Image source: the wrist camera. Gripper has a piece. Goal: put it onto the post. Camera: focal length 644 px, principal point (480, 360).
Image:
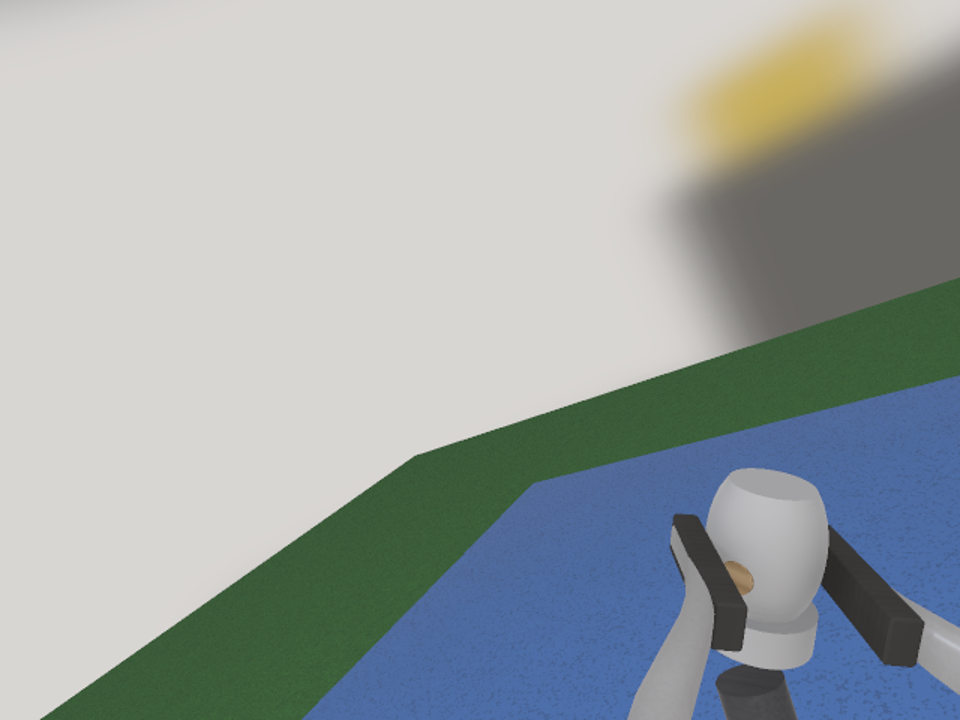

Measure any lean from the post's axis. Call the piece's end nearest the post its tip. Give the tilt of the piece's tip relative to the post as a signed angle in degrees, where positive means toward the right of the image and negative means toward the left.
-22°
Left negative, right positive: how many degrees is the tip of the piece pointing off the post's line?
-22°
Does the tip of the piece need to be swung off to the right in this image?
Yes.
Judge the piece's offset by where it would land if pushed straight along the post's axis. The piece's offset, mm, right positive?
3.6 mm
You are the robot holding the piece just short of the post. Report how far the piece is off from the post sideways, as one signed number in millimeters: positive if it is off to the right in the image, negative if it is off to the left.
+3.6 mm
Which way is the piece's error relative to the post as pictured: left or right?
Right
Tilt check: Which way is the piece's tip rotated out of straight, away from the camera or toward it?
The tip is rotated 11° away from the camera.
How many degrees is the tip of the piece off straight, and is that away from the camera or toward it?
11°, away from the camera
